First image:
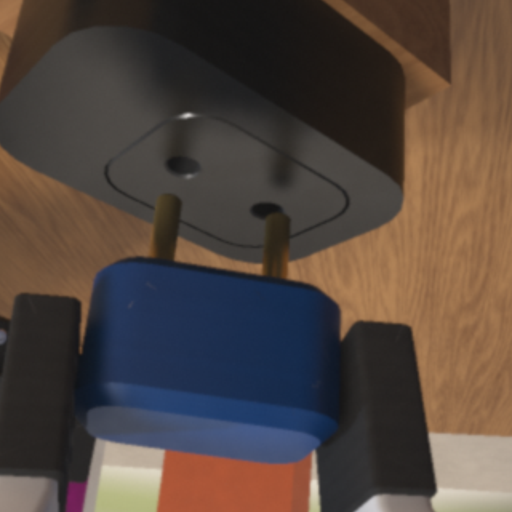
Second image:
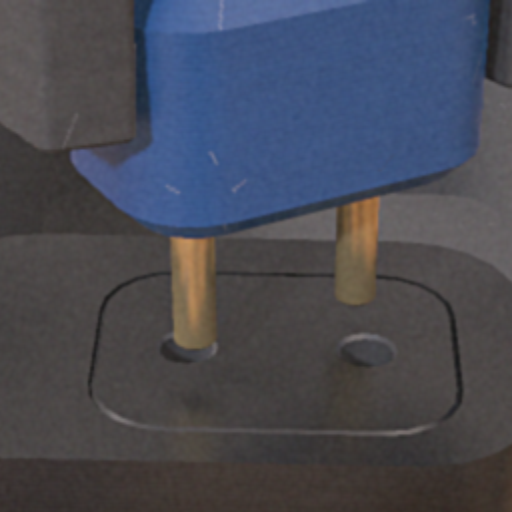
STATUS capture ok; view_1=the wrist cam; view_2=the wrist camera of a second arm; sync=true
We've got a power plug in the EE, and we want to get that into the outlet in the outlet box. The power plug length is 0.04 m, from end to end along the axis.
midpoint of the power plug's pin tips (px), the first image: (224, 208)
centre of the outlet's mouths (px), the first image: (227, 190)
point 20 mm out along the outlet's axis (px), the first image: (214, 295)
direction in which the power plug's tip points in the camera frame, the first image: [0.10, -0.90, 0.43]
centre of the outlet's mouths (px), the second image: (276, 348)
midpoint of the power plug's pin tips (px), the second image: (277, 320)
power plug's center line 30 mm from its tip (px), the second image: (276, 45)
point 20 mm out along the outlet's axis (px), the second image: (280, 178)
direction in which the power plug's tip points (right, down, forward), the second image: [0.00, 0.81, 0.59]
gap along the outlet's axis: 4 mm
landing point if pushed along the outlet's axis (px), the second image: (276, 348)
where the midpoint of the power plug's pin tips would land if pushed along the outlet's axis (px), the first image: (226, 190)

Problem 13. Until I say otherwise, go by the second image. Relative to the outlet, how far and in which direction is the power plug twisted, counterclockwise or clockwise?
It's twisted 30° counterclockwise.

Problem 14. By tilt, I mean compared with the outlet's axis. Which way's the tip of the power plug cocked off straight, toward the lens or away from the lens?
Toward

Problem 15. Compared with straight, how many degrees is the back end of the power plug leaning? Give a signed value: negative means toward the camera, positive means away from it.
+3°

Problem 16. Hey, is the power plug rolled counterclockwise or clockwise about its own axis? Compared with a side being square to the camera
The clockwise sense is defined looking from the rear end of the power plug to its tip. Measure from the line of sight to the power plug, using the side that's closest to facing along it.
counterclockwise

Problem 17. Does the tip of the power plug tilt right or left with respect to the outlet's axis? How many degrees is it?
right, 1°

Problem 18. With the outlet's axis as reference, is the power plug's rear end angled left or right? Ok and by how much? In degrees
left, 1°
